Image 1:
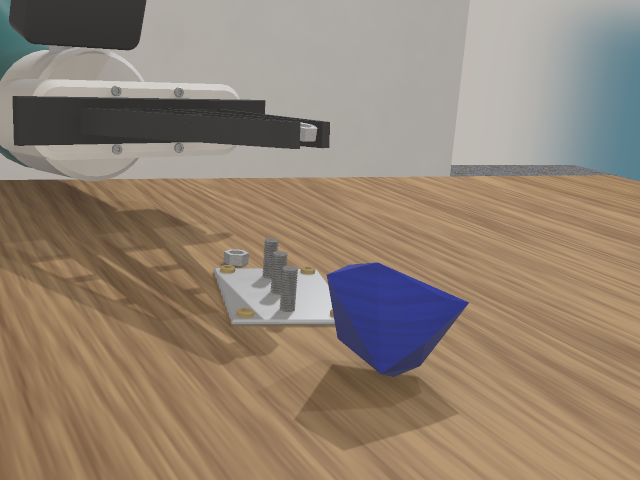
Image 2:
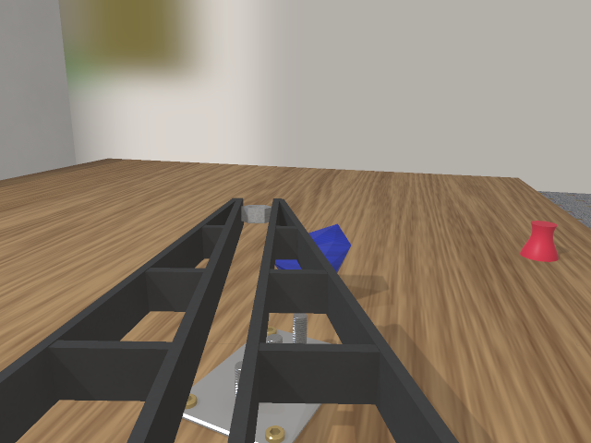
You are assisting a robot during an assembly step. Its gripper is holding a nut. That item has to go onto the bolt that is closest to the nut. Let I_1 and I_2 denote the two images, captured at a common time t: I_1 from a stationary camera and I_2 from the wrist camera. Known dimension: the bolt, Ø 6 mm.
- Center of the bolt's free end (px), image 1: (280, 253)
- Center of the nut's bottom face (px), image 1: (301, 138)
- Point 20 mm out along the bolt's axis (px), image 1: (283, 202)
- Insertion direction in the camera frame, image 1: [-0.07, 0.97, 0.23]
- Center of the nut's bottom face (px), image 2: (256, 221)
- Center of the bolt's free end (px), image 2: (274, 337)
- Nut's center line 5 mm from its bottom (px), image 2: (256, 207)
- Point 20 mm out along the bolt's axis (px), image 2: (274, 287)
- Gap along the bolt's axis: 44.6 mm
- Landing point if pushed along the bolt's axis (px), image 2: (257, 336)
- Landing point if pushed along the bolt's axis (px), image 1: (293, 251)
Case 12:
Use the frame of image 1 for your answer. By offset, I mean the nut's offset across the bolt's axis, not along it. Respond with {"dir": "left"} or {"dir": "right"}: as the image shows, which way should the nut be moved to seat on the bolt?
{"dir": "left"}
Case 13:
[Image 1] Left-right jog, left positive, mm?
5.1 mm
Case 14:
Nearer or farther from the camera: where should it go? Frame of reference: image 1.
nearer
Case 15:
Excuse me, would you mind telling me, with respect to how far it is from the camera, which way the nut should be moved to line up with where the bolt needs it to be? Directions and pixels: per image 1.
Nearer the camera
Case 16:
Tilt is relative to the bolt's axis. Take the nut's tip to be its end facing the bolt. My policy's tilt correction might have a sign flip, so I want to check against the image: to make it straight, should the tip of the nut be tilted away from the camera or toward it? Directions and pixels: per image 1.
The tip should be tilted toward the camera.
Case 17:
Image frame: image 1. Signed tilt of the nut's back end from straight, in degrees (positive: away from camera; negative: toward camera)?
-5°
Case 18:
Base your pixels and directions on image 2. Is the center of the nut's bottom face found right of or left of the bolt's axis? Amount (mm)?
6.3 mm left
